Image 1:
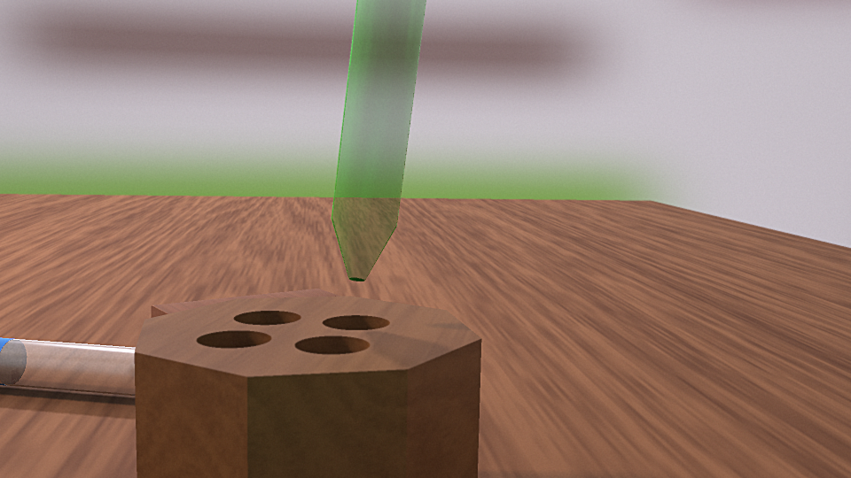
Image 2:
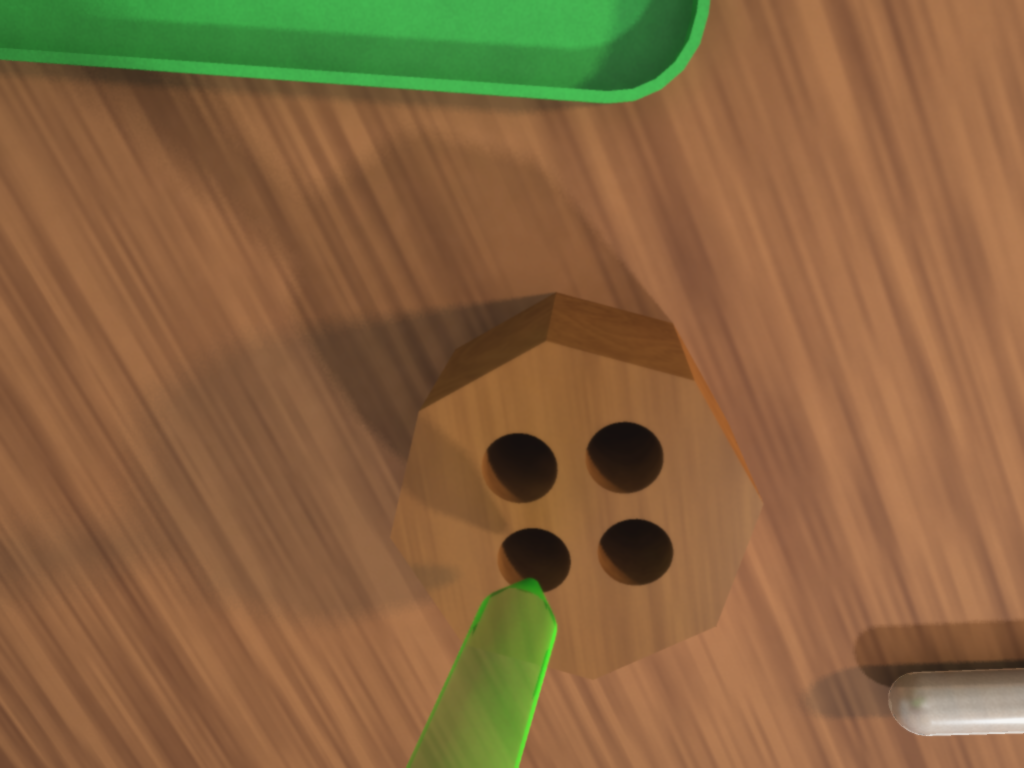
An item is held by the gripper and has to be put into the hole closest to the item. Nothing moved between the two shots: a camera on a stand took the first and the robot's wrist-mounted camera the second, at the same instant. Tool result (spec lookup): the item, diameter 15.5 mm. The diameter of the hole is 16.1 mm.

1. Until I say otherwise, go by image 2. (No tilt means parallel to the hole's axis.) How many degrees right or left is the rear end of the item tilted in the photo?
7° left.
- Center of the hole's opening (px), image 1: [356, 322]
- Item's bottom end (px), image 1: [356, 279]
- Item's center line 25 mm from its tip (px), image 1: [369, 175]
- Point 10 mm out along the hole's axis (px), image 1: [356, 281]
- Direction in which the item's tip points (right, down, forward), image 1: [-0.13, 0.98, 0.16]
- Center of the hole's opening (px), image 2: [533, 561]
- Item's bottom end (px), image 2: [530, 586]
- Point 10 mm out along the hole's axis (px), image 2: [530, 585]
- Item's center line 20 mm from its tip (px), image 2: [509, 642]
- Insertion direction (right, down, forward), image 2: [0.10, -0.31, 0.95]
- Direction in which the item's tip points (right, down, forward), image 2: [0.22, -0.29, 0.93]
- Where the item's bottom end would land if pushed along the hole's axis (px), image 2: [533, 561]
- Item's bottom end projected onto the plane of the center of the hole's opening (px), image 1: [356, 322]
